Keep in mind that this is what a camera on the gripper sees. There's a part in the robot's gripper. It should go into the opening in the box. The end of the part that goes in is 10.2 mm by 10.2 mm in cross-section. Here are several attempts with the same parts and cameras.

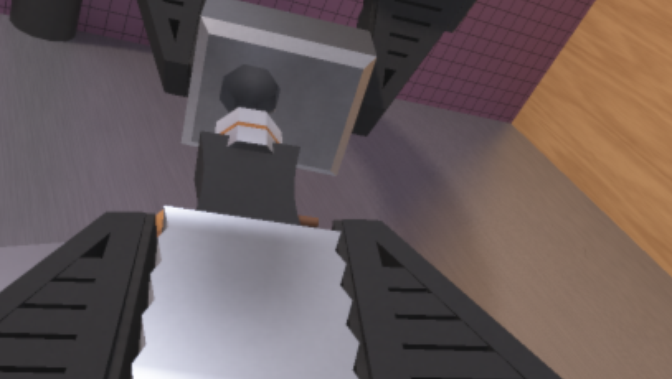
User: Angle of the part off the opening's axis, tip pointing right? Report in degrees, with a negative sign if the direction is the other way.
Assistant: -2

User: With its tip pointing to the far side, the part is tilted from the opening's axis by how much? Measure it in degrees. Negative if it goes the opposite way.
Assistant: 0
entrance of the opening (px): (249, 94)
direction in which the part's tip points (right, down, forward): [0.00, -0.64, 0.77]

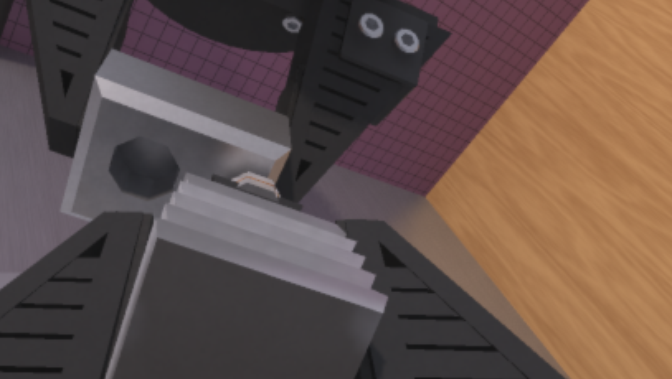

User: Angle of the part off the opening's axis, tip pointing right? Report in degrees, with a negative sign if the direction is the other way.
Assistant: +3

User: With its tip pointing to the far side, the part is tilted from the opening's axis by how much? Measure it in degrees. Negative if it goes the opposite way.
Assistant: +17
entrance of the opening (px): (144, 169)
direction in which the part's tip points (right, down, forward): [0.00, -0.30, 0.95]

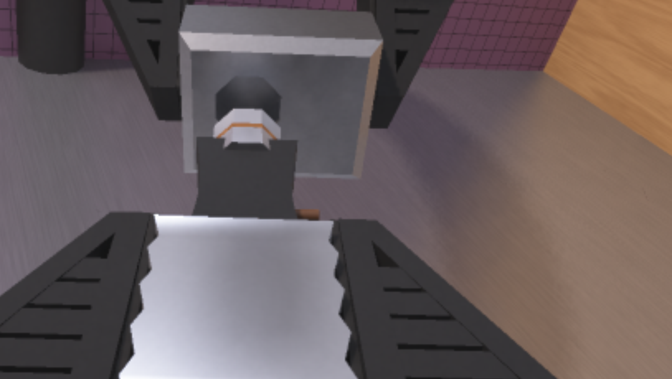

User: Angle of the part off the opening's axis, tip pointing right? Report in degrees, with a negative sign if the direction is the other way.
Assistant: 0

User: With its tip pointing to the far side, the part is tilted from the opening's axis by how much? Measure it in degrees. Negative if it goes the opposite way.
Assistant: 0
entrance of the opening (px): (248, 107)
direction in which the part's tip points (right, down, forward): [0.00, -0.64, 0.77]

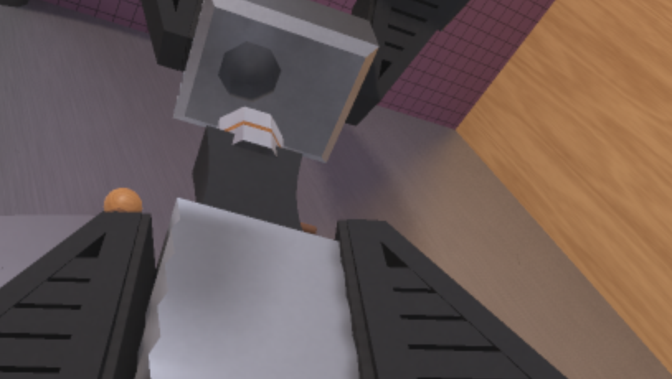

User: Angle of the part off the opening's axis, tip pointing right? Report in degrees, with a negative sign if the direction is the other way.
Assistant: 0

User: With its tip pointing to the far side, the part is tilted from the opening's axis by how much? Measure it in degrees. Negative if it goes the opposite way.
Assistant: 0
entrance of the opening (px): (249, 72)
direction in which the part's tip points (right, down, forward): [0.00, -0.63, 0.77]

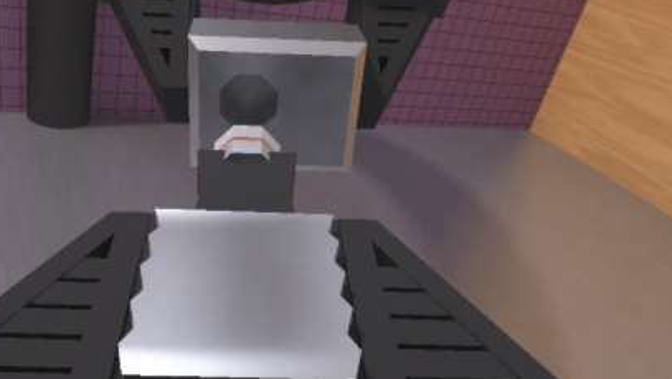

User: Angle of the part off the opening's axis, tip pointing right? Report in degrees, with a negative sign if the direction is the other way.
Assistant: 0

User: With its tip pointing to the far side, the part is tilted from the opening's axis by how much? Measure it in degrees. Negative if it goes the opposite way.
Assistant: 0
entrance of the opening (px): (248, 103)
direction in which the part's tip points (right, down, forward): [0.00, -0.55, 0.83]

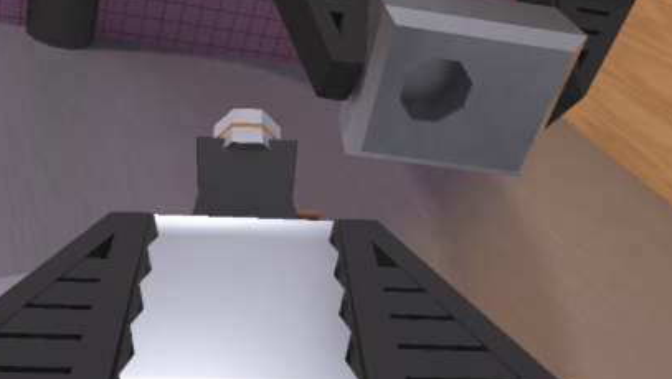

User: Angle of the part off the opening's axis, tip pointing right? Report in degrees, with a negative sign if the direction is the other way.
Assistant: 0

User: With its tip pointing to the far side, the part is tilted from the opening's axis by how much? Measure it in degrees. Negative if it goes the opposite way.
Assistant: 0
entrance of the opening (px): (435, 91)
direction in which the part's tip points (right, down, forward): [0.00, -0.64, 0.77]

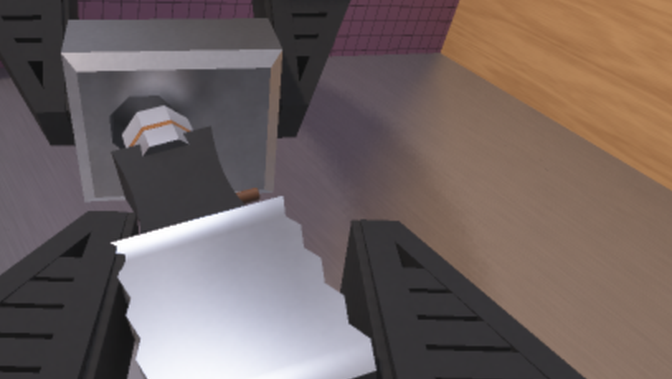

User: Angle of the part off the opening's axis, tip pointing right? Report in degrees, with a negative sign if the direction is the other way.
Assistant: -9

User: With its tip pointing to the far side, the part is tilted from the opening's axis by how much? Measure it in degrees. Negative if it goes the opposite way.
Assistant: 0
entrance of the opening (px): (146, 128)
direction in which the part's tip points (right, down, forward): [-0.30, -0.62, 0.72]
